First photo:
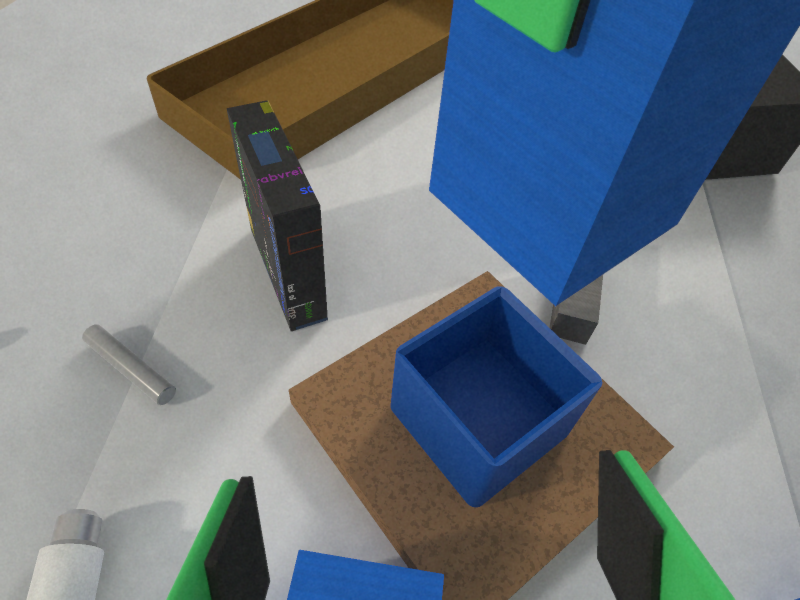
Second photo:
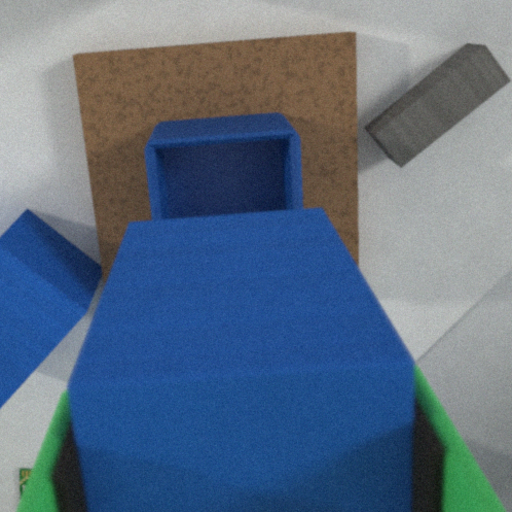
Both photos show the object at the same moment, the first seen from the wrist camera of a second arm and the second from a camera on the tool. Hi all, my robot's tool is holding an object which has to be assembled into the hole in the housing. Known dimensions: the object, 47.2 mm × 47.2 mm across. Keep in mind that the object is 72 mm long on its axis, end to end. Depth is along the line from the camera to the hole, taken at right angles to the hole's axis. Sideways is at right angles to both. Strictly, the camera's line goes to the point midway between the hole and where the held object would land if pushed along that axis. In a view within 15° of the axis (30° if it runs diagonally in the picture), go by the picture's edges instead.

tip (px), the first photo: [552, 208]
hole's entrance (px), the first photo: [498, 366]
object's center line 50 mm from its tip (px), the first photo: [617, 28]
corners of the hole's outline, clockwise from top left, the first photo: [404, 353], [501, 292], [593, 380], [495, 456]
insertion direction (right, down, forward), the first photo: [-0.06, 0.60, 0.80]
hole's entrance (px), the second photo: [227, 210]
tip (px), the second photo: [232, 302]
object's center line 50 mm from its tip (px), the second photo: [242, 424]
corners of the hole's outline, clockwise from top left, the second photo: [153, 149], [290, 139], [296, 266], [167, 276]
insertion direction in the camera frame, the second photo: [-0.01, -0.28, 0.96]
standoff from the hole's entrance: 83 mm
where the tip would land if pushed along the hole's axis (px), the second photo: [223, 207]
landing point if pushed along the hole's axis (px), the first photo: [494, 366]
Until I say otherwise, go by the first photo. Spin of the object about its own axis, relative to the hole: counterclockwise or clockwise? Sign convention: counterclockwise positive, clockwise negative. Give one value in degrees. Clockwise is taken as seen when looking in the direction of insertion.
0
